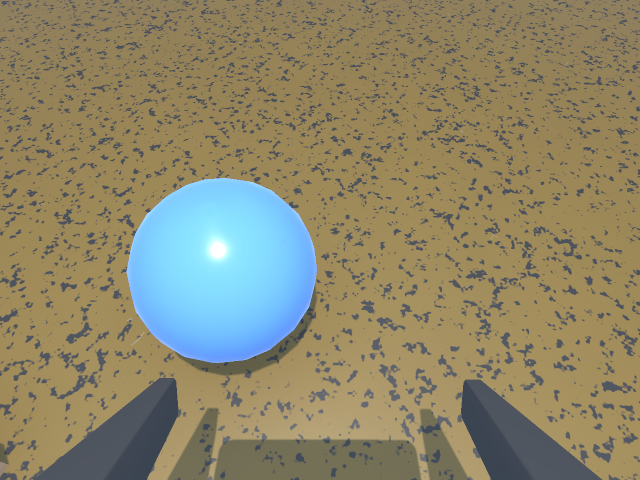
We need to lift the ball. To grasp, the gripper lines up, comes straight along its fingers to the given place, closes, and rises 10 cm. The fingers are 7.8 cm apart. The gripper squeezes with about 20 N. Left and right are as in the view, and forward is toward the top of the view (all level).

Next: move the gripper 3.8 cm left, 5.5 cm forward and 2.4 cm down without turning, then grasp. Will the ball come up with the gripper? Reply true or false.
true
